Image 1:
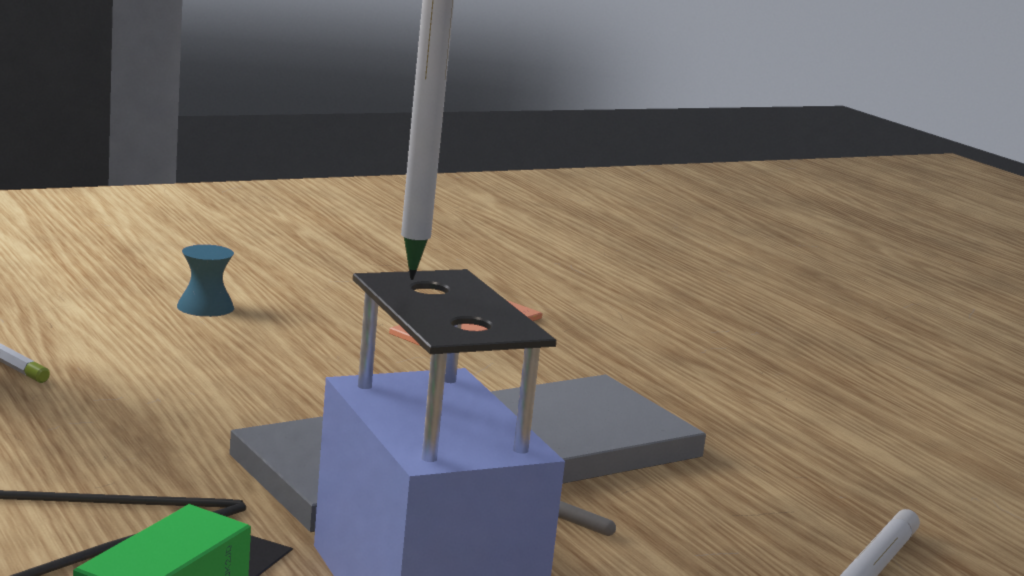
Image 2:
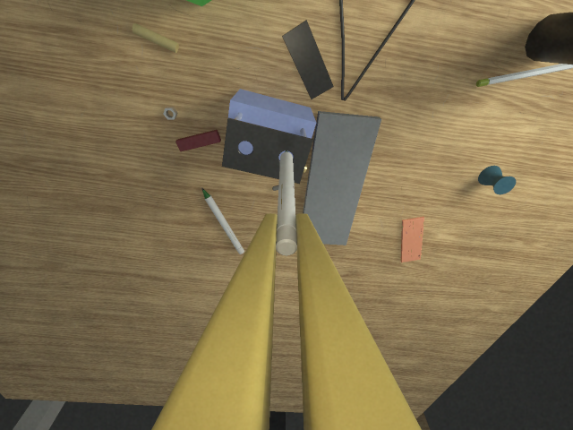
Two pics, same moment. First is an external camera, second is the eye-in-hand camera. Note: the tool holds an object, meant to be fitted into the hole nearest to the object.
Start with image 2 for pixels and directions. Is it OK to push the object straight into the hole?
No. Shift the object 7.7 mm to the far side. Then push it straight in.
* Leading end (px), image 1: [411, 279]
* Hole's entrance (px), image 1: [430, 287]
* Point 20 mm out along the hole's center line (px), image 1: [435, 231]
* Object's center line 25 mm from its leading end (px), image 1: [418, 208]
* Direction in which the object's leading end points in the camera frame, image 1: [-0.11, 0.94, 0.31]
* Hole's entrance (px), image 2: [286, 158]
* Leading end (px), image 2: [286, 151]
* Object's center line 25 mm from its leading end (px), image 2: [286, 162]
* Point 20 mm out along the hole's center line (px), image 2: [286, 167]
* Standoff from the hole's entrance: 3.7 mm
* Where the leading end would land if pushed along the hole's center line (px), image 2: [286, 149]
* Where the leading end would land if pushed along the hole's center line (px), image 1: [411, 289]
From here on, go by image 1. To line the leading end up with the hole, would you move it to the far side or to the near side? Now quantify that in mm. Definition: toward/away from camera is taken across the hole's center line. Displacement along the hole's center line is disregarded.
4.4 mm to the far side
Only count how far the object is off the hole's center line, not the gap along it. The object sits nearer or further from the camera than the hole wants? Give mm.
Nearer, 4.4 mm.
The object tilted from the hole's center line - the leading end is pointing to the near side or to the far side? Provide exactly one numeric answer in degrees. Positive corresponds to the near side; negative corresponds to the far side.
0
